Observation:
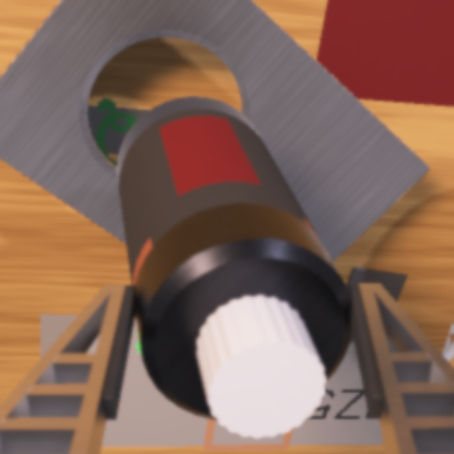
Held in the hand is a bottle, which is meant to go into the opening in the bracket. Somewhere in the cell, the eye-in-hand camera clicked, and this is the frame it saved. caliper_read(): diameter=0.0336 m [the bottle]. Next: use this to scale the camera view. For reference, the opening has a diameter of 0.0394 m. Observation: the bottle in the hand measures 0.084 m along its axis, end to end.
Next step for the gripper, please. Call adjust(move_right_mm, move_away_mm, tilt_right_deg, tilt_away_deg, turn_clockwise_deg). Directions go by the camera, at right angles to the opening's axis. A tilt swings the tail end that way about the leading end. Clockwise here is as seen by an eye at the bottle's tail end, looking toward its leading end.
adjust(-3.1, -1.8, -2, 2, 0)
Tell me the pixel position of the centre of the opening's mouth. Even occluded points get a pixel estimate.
(166, 115)
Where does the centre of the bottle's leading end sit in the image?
(191, 166)
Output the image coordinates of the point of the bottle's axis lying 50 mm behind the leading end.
(227, 273)
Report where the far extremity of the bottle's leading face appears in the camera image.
(204, 222)
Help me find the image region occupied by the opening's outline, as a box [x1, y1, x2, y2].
[87, 38, 242, 185]
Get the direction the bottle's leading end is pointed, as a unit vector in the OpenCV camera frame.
[-0.18, -0.49, 0.85]
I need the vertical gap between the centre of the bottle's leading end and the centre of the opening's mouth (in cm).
2.8 cm
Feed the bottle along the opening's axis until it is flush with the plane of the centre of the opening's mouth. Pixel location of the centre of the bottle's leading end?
(179, 119)
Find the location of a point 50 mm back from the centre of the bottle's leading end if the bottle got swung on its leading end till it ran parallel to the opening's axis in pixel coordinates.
(221, 284)
